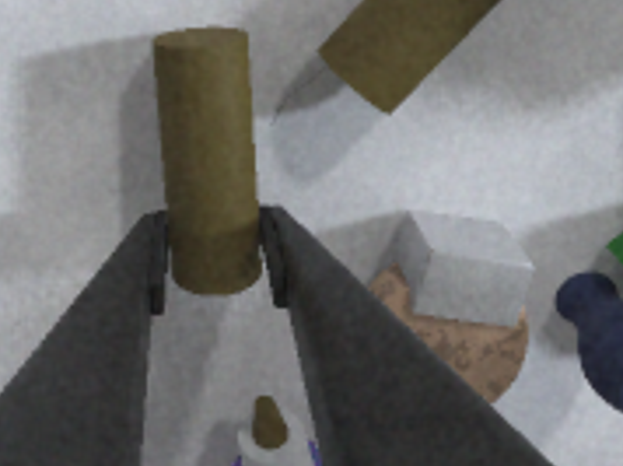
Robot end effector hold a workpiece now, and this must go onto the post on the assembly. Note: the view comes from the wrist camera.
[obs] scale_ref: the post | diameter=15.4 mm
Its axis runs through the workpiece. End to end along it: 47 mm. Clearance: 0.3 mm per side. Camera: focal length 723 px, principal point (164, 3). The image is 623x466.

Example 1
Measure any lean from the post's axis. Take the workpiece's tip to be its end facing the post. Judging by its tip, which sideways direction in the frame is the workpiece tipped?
Left
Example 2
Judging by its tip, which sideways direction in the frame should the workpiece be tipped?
Right
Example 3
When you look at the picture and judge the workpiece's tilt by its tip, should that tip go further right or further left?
The tip should go further right.
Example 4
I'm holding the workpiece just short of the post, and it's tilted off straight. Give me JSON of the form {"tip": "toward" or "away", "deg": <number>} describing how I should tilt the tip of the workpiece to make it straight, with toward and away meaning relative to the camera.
{"tip": "away", "deg": 6}
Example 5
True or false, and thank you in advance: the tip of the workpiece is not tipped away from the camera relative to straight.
True
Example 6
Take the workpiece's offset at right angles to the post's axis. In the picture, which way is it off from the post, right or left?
left
